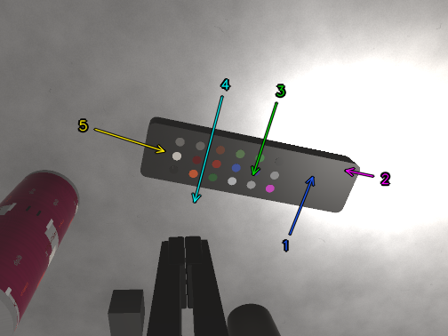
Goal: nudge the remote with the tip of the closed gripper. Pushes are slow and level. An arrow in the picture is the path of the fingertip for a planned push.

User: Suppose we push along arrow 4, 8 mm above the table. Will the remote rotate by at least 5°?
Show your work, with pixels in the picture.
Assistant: The push goes from [222, 96] to [194, 201].
In the picture, it goes mostly down.
The center of mass is at [248, 166].
The push's line passes left of the center of mass.
Pushing down, left of the center of mass, turns it counterclockwise.
Answer: Yes.
